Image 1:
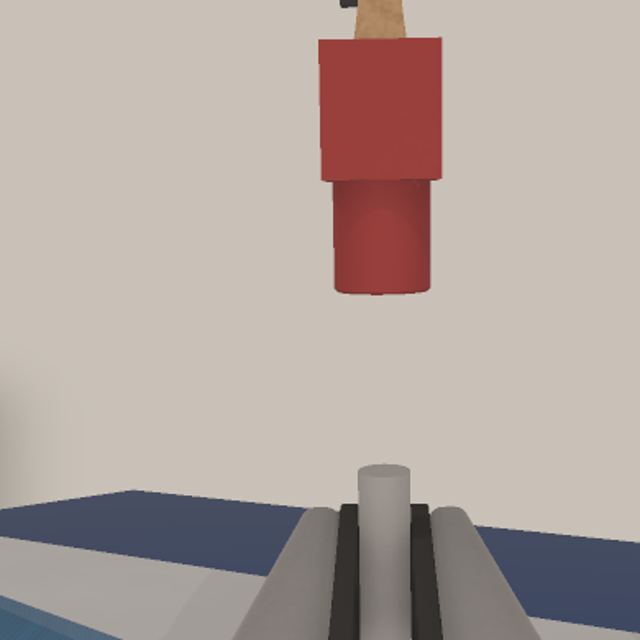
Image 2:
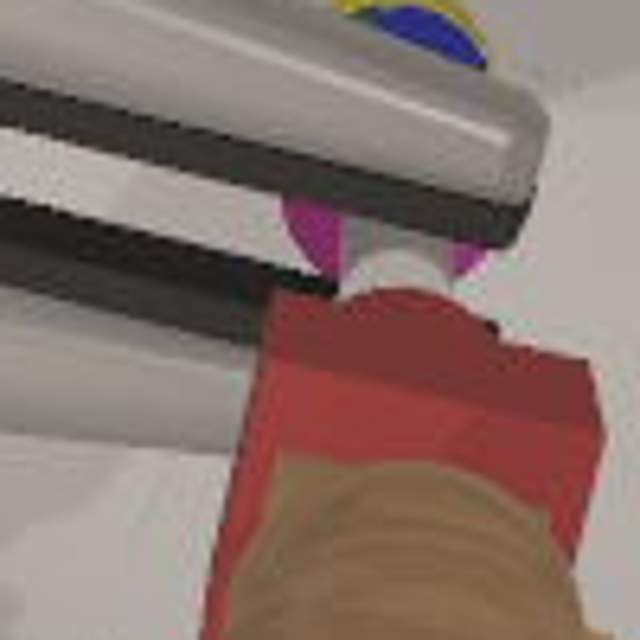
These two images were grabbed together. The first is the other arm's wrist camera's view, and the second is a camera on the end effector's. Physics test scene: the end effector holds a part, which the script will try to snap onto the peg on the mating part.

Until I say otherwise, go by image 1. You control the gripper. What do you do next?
It's lined up and straight, so slide it straight on.
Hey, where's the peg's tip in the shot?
(384, 470)
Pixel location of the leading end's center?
(382, 290)
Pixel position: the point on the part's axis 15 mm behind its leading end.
(381, 141)
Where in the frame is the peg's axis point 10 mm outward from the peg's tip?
(383, 378)
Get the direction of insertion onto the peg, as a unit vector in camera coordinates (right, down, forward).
[0.01, 0.98, 0.18]
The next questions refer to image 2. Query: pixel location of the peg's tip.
(396, 308)
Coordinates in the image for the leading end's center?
(397, 398)
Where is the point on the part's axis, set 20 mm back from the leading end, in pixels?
(399, 516)
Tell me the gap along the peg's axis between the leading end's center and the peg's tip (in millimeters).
19
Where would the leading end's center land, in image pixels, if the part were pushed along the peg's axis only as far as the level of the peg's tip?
(395, 308)
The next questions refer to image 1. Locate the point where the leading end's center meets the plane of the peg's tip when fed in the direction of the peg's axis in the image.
(384, 470)
